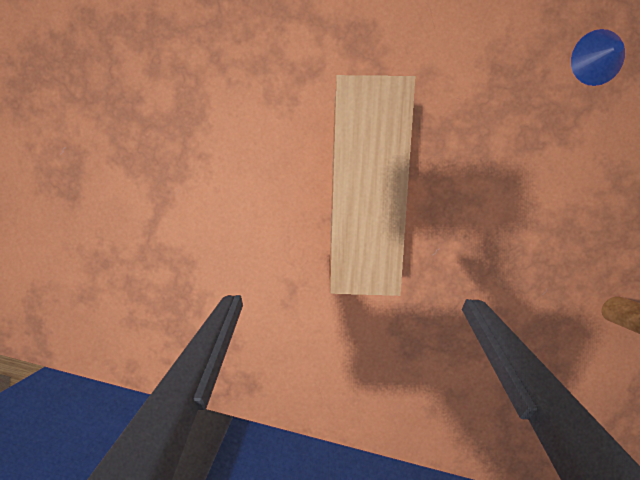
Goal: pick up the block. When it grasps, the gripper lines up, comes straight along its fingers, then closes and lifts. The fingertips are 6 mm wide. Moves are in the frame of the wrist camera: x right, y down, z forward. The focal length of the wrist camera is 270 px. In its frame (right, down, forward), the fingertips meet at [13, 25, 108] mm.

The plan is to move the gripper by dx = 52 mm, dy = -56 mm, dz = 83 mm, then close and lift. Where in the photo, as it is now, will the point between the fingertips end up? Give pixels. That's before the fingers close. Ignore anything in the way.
[411, 196]

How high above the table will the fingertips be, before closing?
36 mm

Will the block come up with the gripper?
No

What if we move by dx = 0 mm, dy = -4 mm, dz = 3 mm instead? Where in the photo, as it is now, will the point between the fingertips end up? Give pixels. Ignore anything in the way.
[350, 289]

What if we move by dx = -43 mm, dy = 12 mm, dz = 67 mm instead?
[273, 296]

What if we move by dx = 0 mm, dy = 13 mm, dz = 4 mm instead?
[350, 330]

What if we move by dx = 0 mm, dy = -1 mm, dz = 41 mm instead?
[342, 283]

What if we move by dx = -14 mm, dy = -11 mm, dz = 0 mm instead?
[317, 273]

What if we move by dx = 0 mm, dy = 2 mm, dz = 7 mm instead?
[349, 302]

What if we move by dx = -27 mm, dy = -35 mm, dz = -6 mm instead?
[283, 212]

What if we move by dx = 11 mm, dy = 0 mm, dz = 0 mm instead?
[378, 301]
